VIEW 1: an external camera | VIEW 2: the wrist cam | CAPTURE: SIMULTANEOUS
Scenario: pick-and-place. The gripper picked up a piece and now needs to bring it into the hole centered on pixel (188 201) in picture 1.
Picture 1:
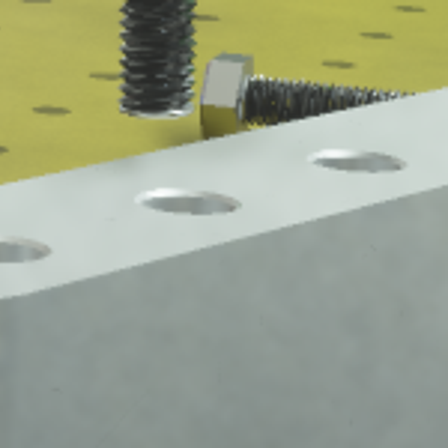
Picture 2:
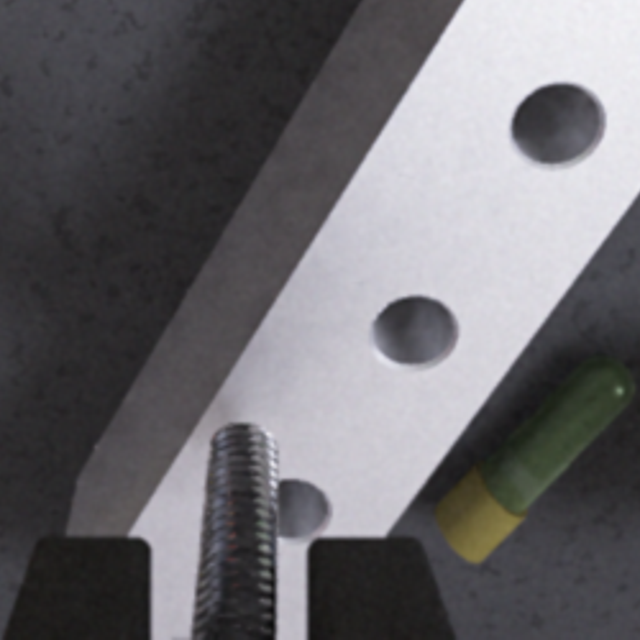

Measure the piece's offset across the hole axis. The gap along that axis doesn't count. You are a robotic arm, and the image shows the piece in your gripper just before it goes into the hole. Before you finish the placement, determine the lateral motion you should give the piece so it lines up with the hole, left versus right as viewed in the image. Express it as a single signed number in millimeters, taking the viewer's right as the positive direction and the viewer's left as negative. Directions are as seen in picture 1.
+3.8 mm
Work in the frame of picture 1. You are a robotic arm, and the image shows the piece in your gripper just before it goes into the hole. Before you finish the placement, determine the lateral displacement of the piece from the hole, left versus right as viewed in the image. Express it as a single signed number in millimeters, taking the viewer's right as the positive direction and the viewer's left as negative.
-3.8 mm
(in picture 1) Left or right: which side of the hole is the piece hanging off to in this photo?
left
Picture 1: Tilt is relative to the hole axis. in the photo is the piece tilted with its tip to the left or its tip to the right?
right
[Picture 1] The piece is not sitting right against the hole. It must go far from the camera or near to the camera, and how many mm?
Near to the camera, by 15.7 mm.
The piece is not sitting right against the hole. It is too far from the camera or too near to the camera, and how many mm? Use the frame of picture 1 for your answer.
Too far from the camera, by 15.7 mm.
